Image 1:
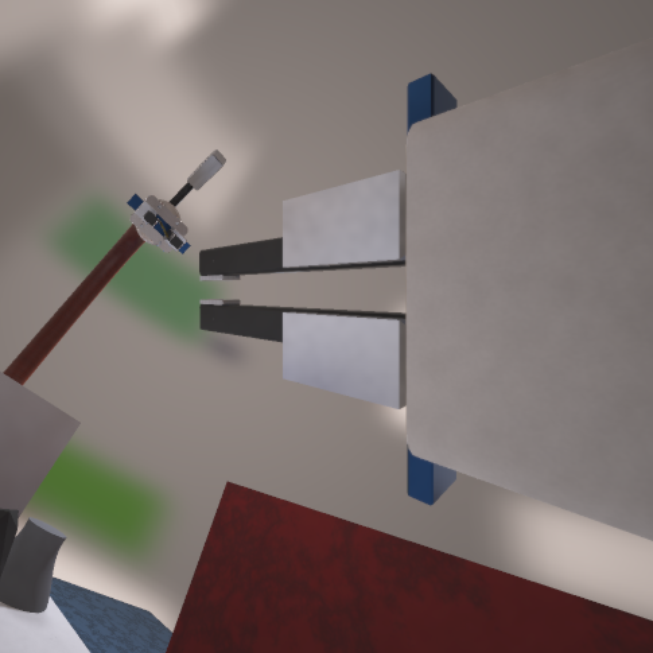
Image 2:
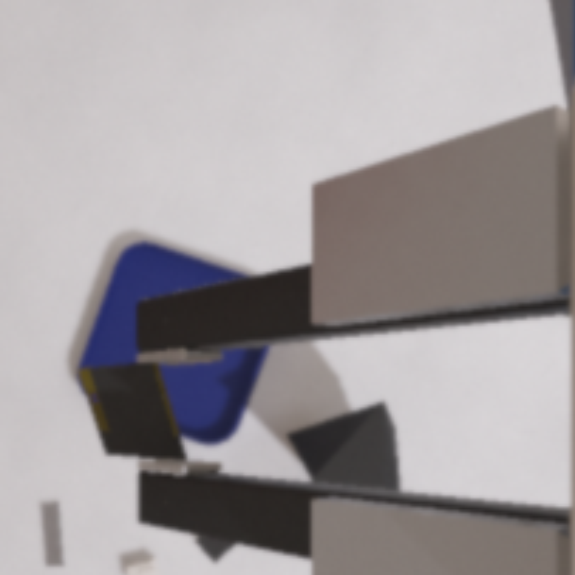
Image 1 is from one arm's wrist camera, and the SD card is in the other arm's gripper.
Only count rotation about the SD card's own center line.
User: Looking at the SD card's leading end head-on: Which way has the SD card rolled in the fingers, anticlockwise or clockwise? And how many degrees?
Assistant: 21° clockwise
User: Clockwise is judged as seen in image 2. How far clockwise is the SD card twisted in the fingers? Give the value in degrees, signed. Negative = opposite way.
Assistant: -21
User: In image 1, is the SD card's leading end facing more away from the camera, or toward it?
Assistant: toward
